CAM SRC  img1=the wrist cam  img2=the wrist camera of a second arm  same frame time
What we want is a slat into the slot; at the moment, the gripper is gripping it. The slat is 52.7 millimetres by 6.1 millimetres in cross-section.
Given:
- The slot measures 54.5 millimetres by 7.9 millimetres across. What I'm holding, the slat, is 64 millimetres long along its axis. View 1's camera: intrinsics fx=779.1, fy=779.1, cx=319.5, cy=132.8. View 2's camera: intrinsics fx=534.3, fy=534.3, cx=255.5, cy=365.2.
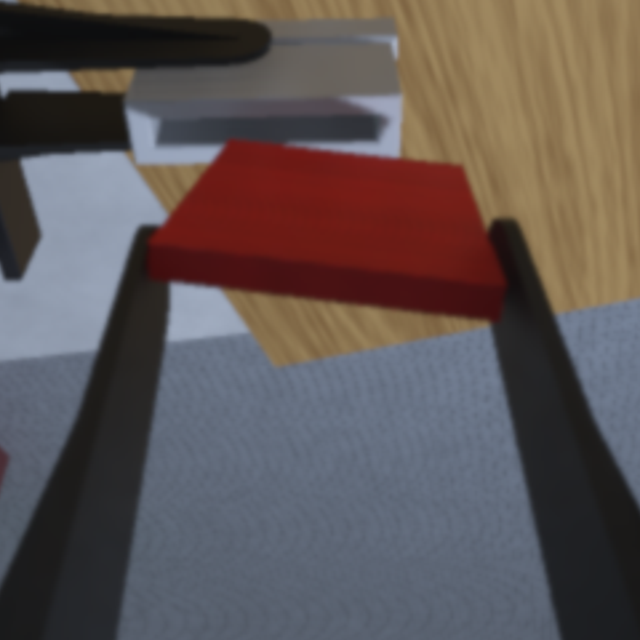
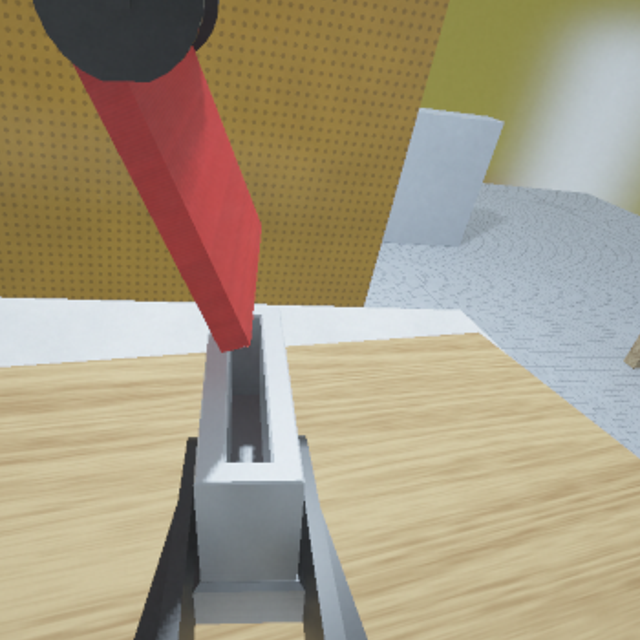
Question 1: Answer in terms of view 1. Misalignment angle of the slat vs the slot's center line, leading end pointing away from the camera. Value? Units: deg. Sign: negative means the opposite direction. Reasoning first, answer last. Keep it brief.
Leading end at (343, 164)
50 mm back along its center line: (329, 248)
If it were straight, that would be at (355, 337)
The difference has a component of 74.2 px closer to the camera
At about 4.21 px/mm, that's 74.2 / 4.21 = 17.6 mm
Its rear end leans asin(17.6 / 50) = 21° that way, so its leading end points farther from the camera
=> 21
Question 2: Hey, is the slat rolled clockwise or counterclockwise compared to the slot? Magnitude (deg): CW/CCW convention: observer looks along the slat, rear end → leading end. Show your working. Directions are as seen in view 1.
Across its leading end, its midline runs from (228, 151) to (460, 177)
Matched to the slot, that would run from (228, 162) to (461, 166)
So it's rolled about 6° clockwise
=> clockwise, 6 deg
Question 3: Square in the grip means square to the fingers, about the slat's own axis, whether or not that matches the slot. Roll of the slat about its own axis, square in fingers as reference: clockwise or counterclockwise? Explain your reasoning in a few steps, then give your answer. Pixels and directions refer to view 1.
Across its leading end, its midline runs from (228, 151) to (460, 177)
Square in the fingers, that would run from (228, 163) to (461, 164)
So it's rolled about 7° clockwise
=> clockwise
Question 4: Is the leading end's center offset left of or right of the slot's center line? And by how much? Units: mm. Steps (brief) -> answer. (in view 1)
Leading end at (343, 164), slot at (265, 131)
Gap along the axis ≈ 13.9 mm
Pushed straight in, it lands at (341, 129)
Its miss has a component of 76.6 px right
Scale that way ≈ 4.16 px/mm
Offset = 76.6 / 4.16 = 18.4 mm
=> right, 18.4 mm
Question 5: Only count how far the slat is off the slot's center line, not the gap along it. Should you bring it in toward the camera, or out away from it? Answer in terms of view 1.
Out away from it
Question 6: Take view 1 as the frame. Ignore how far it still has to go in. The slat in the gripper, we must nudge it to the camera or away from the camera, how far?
Away from the camera, 0.8 mm.
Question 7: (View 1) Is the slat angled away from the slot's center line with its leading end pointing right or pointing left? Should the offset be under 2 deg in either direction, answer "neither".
right
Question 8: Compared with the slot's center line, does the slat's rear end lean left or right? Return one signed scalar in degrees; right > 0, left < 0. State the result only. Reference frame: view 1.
-6
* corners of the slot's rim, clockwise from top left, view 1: (149, 120), (378, 115), (377, 142), (153, 147)
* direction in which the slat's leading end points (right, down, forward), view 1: [0.08, -0.24, 0.97]
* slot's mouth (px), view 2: (246, 373)
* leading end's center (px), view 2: (245, 280)
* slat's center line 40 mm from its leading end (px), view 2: (169, 105)
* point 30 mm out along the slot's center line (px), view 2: (246, 240)
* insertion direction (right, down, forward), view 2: [-0.01, 0.84, 0.54]
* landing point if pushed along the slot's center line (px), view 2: (245, 332)
